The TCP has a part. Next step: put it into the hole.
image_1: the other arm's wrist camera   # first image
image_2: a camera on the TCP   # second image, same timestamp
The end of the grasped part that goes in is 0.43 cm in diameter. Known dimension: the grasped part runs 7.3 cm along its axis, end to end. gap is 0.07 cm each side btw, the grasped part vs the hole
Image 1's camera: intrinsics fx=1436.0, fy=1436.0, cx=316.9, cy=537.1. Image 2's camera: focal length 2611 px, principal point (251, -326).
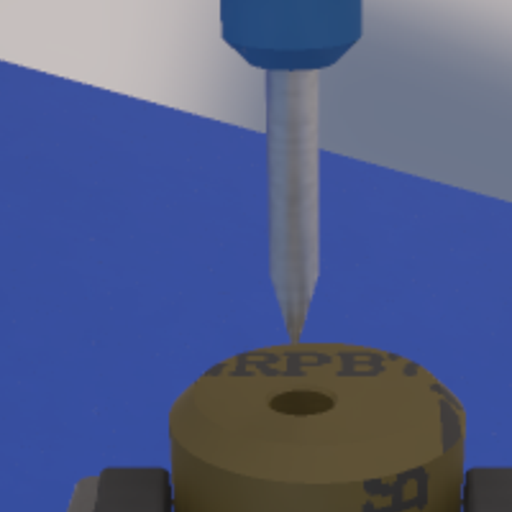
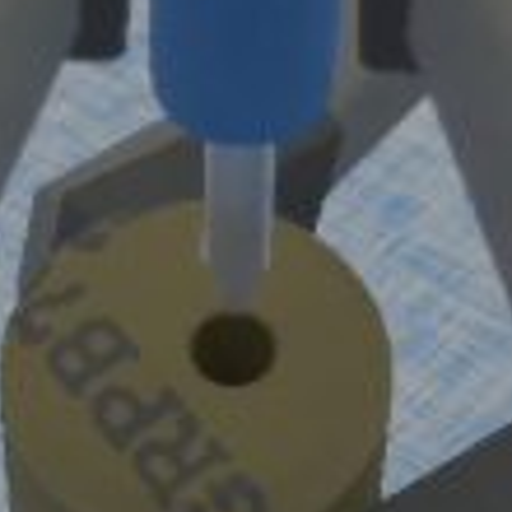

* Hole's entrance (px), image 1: (301, 399)
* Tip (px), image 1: (294, 342)
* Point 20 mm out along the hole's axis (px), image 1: (300, 177)
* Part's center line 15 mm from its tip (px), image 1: (292, 173)
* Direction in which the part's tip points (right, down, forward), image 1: [0.00, 0.86, 0.50]
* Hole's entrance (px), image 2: (232, 345)
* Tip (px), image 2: (234, 311)
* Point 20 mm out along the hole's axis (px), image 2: (238, 171)
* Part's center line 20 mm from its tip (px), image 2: (240, 131)
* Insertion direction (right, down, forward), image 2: [-0.02, 0.72, 0.69]
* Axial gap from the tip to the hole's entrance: 5 mm
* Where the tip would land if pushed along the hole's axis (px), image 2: (233, 354)
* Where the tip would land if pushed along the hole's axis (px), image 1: (295, 397)
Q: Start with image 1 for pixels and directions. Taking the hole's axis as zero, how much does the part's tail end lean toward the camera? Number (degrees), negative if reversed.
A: 0
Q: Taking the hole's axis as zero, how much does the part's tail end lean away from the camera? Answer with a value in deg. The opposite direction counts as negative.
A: 0
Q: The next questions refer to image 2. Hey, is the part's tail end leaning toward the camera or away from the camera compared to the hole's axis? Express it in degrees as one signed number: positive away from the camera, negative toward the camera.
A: 0
